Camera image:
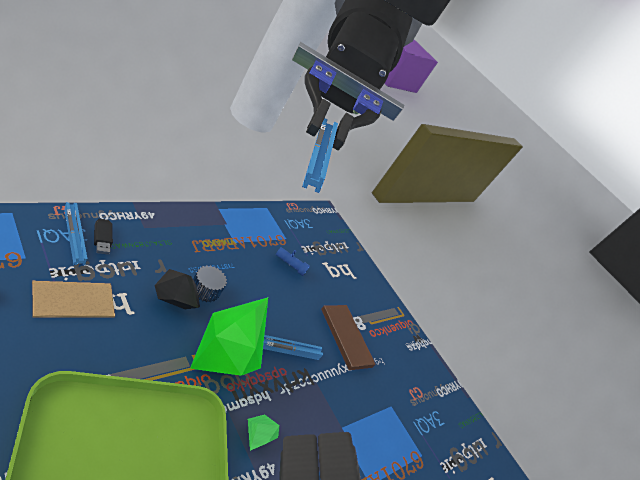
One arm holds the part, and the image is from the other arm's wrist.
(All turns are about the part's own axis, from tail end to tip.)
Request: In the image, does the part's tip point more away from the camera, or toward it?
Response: Toward
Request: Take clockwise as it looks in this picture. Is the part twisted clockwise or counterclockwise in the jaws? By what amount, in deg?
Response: 9.9° counterclockwise
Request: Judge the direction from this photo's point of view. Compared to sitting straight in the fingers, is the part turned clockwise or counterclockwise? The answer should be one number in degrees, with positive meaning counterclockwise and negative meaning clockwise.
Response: 9.9
